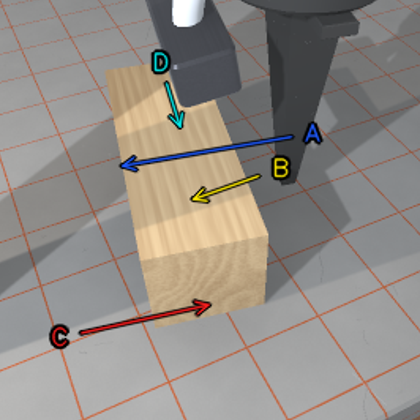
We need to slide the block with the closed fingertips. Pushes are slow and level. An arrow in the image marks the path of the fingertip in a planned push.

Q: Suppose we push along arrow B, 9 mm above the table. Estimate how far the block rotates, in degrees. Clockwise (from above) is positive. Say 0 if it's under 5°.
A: 0
